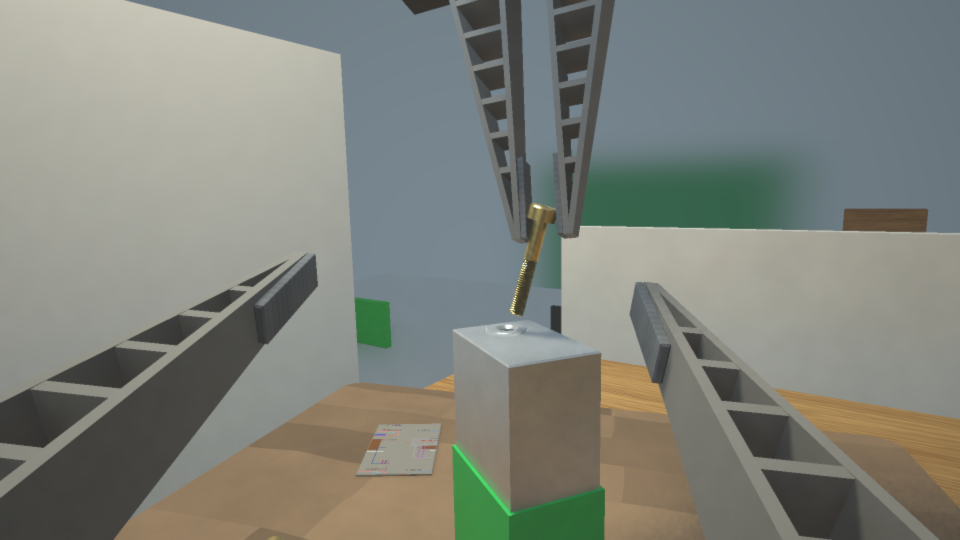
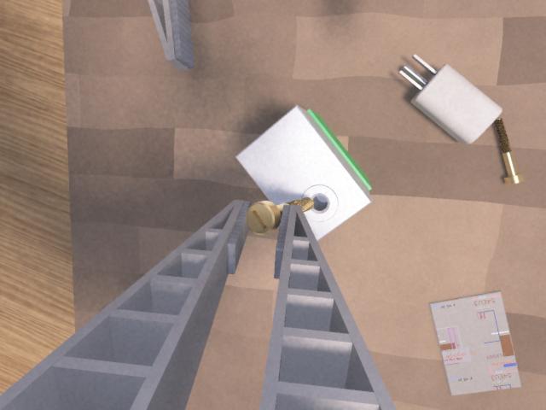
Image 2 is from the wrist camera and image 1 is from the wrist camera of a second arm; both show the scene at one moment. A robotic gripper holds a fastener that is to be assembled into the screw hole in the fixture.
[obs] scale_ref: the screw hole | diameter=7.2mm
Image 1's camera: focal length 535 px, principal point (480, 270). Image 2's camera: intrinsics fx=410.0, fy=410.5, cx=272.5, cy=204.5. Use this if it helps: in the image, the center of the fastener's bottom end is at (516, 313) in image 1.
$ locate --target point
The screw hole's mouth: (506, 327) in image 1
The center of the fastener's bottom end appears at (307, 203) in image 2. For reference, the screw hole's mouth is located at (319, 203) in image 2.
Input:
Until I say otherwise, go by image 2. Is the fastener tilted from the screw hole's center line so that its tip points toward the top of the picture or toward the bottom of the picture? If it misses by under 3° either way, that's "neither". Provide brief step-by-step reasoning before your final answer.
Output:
Tip at (307, 203)
30 mm back along its center line: (278, 213)
If it were straight, that would be at (299, 216)
The difference has a component of 1.9 px toward the top of the picture
At about 2.64 px/mm, that's 1.9 / 2.64 = 0.7 mm
Its rear end leans asin(0.7 / 30) = 1° that way, so its tip points toward the bottom of the picture
=> neither

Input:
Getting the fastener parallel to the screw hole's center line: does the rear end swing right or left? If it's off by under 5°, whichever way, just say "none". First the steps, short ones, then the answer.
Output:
Tip at (307, 203)
30 mm back along its center line: (278, 213)
If it were straight, that would be at (299, 216)
The difference has a component of 21.2 px left
At about 2.65 px/mm, that's 21.2 / 2.65 = 8.0 mm
Its rear end leans asin(8.0 / 30) = 15° that way, so its tip points right
=> Right

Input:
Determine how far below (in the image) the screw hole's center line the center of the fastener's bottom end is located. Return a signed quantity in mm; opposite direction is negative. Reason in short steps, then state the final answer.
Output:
Tip at (307, 203), screw hole at (319, 203)
Gap along the axis ≈ 6.5 mm
Pushed straight in, it lands at (309, 201)
Its miss has a component of 1.7 px toward the top of the picture
Scale that way ≈ 2.17 px/mm
Offset = 1.7 / 2.17 = 0.8 mm
=> -0.8
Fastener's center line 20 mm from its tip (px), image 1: (528, 267)
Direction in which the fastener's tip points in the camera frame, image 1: [-0.23, 0.94, 0.24]
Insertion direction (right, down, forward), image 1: [0.02, 0.99, 0.15]
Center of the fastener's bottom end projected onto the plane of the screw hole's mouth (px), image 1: (516, 328)
